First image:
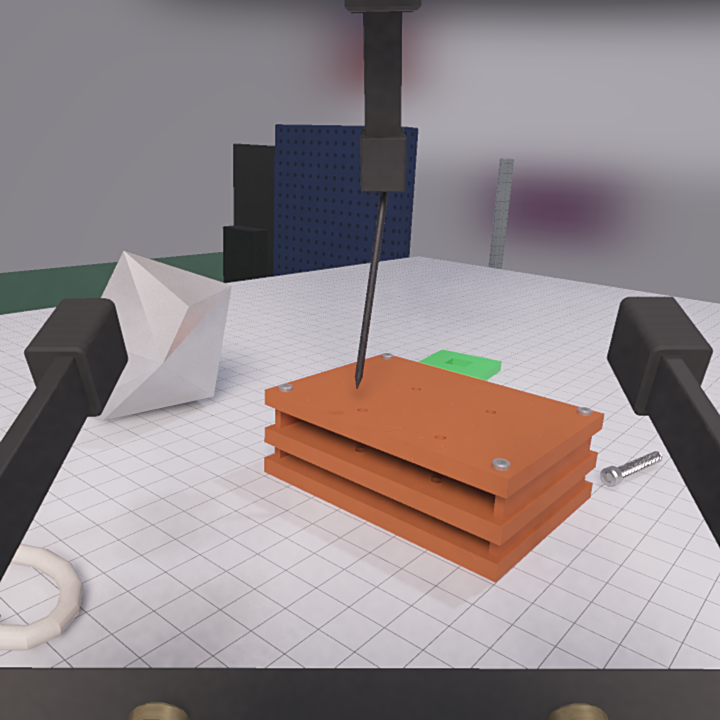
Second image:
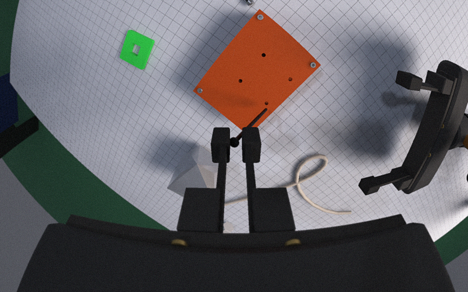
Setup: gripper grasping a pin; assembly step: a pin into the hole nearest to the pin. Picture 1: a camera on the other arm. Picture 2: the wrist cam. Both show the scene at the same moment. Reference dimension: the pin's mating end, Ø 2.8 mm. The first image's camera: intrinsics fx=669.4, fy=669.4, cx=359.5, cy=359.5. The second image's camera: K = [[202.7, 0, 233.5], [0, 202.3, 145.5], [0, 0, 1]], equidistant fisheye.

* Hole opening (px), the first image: x=362, y=410
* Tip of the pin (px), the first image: x=356, y=389
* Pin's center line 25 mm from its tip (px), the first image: x=367, y=317
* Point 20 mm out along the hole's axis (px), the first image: x=365, y=355
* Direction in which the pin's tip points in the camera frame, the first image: [-0.14, 0.99, 0.08]
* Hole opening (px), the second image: x=266, y=103
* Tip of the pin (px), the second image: x=266, y=108
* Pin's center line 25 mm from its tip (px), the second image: x=259, y=115
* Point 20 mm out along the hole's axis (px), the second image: x=265, y=110
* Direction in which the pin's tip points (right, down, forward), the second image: [0.38, -0.41, 0.83]
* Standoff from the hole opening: 7.9 mm
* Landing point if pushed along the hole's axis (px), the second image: x=267, y=105
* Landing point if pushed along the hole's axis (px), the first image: x=355, y=410

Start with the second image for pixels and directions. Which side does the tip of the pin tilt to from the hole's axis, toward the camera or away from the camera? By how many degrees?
5 deg away

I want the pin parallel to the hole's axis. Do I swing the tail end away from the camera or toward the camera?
Away

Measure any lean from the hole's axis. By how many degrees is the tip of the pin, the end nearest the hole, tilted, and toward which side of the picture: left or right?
13° to the right

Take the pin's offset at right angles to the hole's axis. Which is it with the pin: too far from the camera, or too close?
Too far from the camera, 2.3 mm.

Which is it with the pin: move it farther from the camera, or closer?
Move it closer to the camera, 2.3 mm.

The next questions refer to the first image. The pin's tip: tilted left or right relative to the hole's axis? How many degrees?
5 deg left

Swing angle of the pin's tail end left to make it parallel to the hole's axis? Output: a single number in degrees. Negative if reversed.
5
